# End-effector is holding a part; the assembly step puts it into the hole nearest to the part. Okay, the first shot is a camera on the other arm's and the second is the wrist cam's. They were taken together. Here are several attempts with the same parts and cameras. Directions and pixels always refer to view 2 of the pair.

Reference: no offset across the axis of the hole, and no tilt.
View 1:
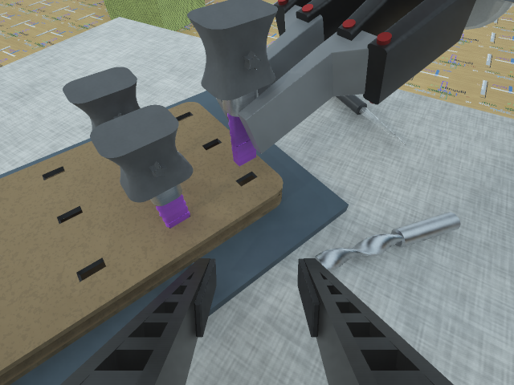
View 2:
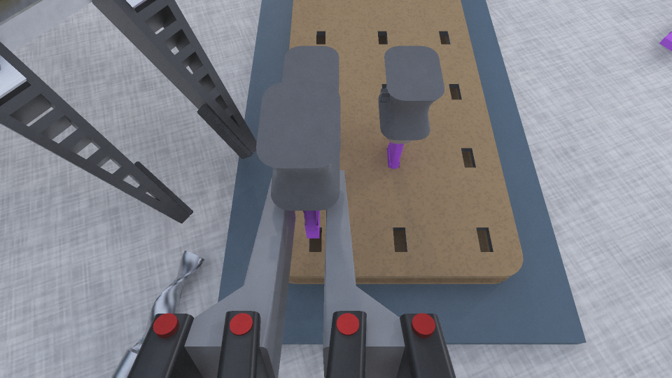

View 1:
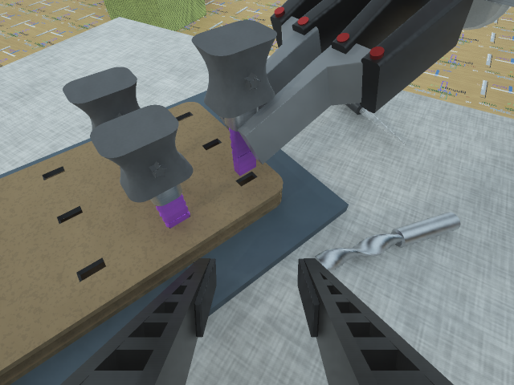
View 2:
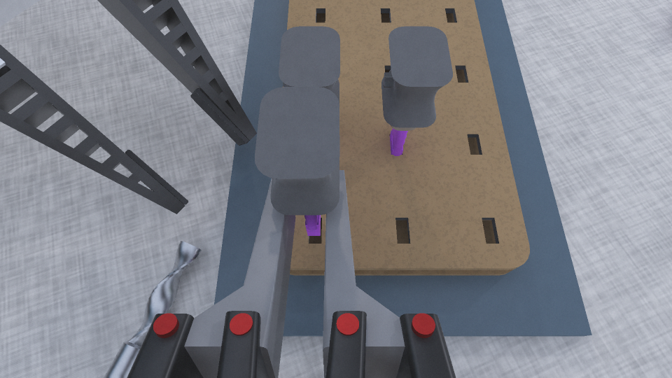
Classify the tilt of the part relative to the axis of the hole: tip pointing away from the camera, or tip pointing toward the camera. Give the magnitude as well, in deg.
0 degrees

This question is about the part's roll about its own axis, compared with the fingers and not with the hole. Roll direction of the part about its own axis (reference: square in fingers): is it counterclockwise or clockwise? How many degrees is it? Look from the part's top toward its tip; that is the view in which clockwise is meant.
0 degrees

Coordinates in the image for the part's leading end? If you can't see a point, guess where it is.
x=314, y=223

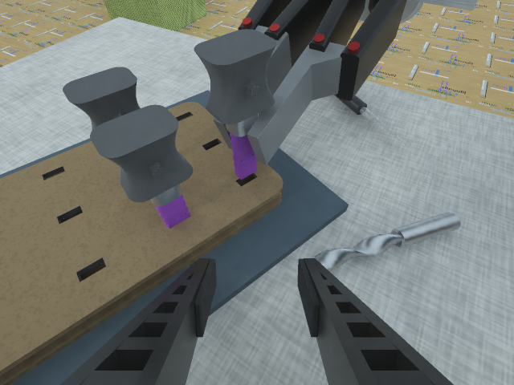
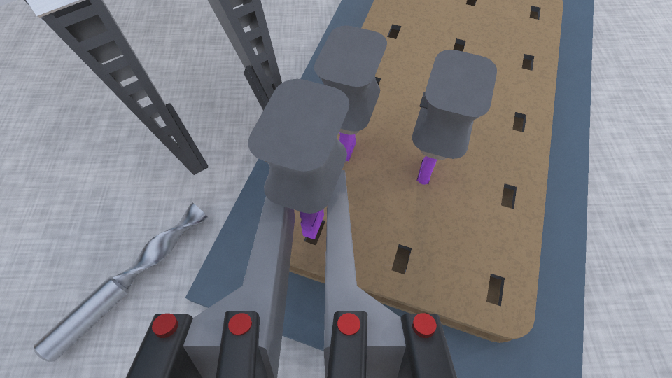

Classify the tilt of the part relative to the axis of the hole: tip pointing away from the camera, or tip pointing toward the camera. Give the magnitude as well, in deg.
0 degrees

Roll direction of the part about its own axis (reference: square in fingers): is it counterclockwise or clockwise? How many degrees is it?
Clockwise, 19 degrees

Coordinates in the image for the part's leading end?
x=313, y=226

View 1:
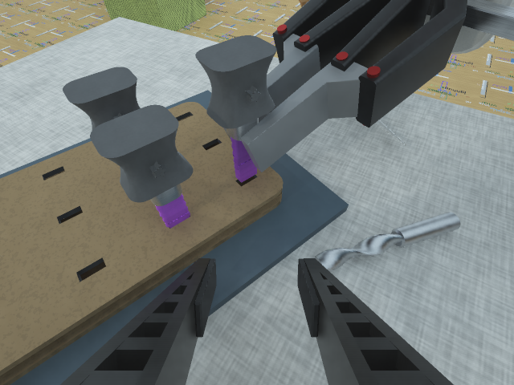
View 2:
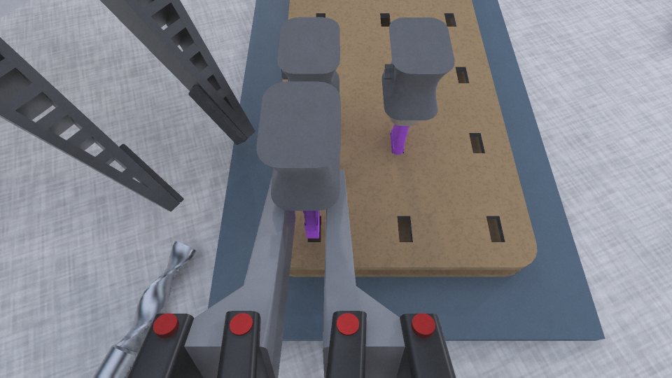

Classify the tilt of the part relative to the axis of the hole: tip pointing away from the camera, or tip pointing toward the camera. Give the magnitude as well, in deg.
0 degrees

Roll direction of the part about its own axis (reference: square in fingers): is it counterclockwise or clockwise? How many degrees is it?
0 degrees

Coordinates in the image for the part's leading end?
x=313, y=226

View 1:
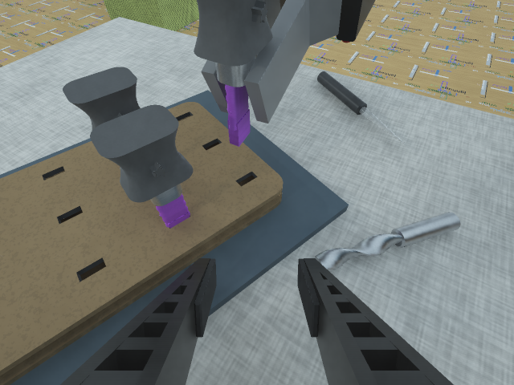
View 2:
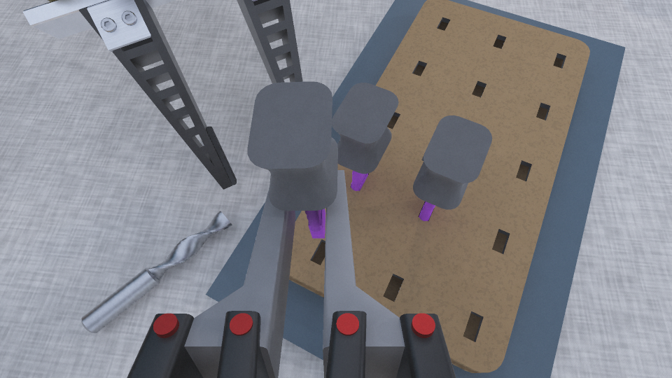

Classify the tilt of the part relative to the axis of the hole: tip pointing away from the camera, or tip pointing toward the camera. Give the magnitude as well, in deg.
Toward, 2 degrees

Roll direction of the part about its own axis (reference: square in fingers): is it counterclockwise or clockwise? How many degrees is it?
Clockwise, 1 degree

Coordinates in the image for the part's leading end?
x=319, y=225
